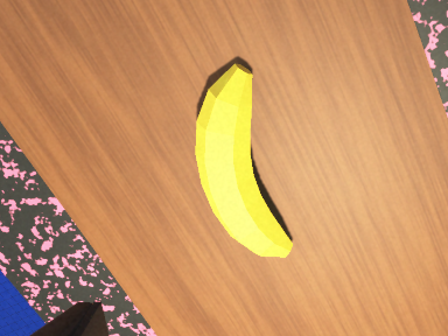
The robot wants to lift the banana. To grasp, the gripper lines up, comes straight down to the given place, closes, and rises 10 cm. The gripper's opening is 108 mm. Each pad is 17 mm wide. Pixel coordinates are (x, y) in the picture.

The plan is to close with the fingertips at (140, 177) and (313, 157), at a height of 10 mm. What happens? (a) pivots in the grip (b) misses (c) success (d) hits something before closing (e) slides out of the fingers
c
